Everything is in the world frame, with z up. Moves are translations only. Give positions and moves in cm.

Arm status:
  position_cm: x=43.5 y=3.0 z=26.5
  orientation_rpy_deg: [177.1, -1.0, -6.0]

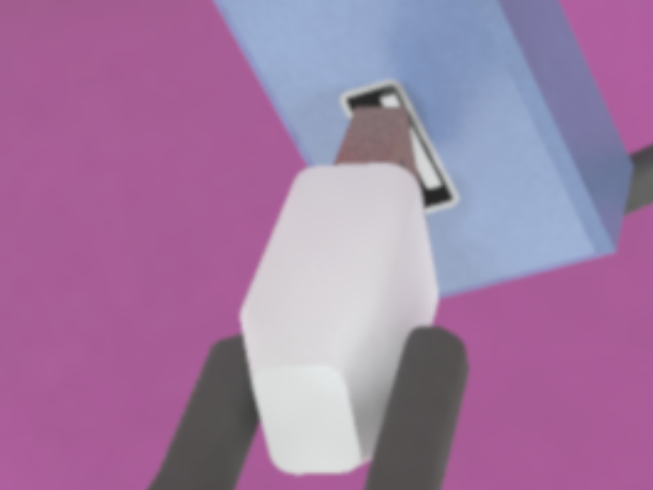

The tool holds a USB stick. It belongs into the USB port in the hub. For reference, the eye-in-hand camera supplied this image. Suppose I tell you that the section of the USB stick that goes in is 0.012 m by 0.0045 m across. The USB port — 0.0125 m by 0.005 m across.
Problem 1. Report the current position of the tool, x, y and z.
x=43.5 y=3.0 z=26.5
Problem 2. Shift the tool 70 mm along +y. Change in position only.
x=0.0 y=7.0 z=0.0
